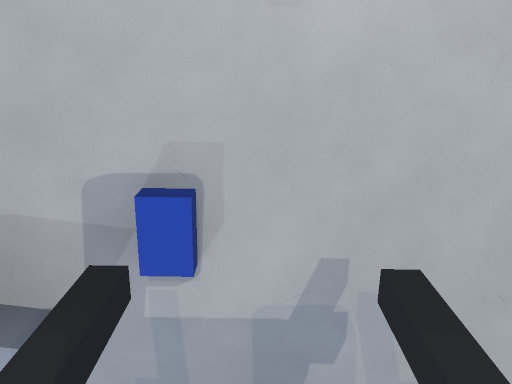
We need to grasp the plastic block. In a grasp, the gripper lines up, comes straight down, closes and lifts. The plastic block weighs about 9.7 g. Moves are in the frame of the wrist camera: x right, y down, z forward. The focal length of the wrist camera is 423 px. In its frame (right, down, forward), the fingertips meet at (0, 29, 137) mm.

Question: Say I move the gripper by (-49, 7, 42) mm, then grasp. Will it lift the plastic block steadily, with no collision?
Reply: No.
